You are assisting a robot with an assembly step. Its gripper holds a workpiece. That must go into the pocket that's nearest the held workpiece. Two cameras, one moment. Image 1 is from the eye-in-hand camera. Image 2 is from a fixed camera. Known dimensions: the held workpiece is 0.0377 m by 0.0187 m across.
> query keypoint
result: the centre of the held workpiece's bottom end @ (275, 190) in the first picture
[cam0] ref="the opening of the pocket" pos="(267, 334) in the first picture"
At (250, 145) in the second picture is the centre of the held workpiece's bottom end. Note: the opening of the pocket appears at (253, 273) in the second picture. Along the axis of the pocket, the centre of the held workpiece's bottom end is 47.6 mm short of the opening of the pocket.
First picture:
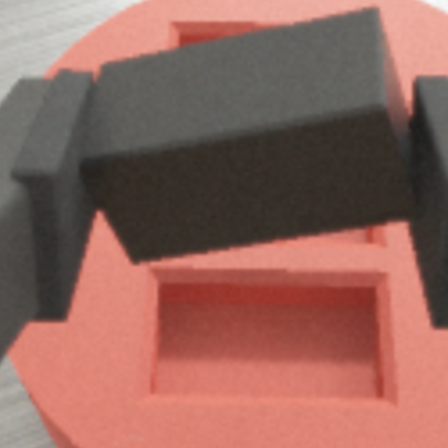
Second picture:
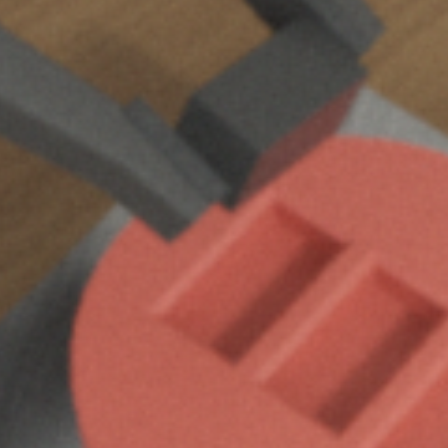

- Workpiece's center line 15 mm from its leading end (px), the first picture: (241, 111)
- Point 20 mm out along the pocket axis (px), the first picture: (270, 285)
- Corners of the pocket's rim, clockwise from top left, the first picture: (158, 277), (377, 282), (385, 395), (148, 390)
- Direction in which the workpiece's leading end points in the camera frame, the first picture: [0.29, 0.75, 0.59]
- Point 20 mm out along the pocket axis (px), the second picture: (250, 220)
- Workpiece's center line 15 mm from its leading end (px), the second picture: (275, 96)
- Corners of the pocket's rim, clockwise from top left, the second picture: (274, 193), (344, 238), (232, 357), (161, 309)
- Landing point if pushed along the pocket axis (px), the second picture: (257, 276)
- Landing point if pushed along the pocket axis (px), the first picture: (267, 328)
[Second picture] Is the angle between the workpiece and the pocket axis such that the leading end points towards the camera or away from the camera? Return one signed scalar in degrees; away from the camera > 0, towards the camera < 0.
-5
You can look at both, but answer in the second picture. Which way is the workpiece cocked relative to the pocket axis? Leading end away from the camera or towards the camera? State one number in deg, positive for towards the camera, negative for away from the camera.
5
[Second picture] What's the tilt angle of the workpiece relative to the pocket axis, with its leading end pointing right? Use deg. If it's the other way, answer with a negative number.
-21
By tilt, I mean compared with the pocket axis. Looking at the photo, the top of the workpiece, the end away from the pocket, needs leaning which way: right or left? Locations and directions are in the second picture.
left
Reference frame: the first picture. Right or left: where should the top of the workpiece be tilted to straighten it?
right
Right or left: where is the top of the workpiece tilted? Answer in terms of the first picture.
left
